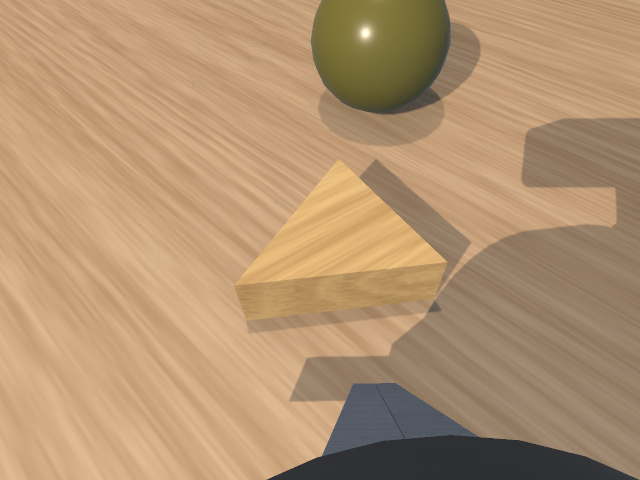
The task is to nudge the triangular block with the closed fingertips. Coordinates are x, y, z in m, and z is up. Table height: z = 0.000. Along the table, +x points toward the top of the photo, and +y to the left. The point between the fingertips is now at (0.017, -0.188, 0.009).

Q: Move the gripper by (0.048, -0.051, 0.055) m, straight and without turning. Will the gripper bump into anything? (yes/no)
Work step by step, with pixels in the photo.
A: Path of the gripper's tip: (374, 414) to (622, 91)
Height above the table: 0.009 m to 0.064 m
Nothing is in the way.
Answer: no

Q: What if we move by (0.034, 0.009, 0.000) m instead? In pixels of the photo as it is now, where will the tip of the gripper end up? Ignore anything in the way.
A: (334, 292)

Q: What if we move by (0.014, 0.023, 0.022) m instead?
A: (270, 319)

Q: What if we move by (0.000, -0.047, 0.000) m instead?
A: (570, 413)

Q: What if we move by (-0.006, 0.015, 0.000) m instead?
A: (310, 440)
